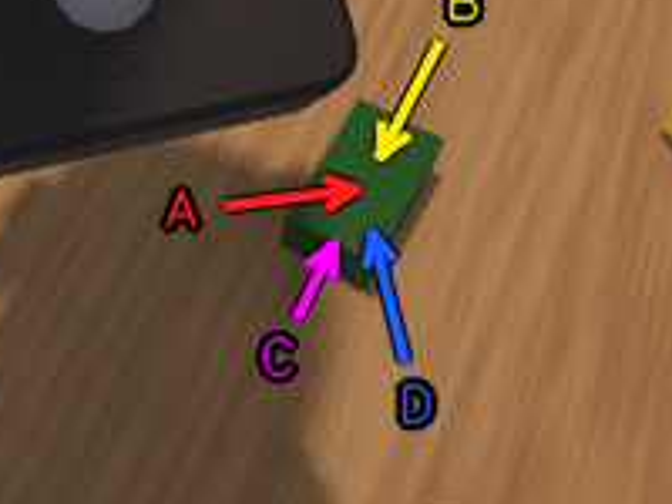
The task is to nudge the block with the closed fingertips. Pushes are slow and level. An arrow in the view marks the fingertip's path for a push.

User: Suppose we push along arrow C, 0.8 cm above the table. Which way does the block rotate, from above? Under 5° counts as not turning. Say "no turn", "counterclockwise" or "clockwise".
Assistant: no turn
